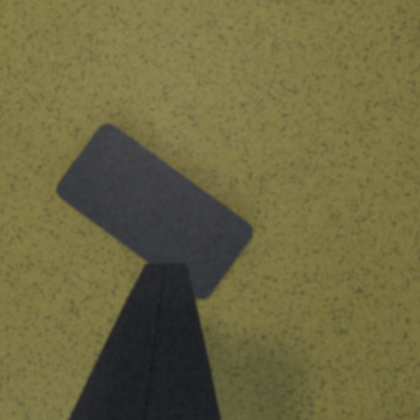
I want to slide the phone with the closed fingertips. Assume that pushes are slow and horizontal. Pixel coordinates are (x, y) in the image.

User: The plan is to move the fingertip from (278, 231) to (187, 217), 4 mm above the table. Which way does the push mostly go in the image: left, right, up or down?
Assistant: left

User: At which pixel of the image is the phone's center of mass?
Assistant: (154, 209)

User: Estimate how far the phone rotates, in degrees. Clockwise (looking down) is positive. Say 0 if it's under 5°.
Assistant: 0
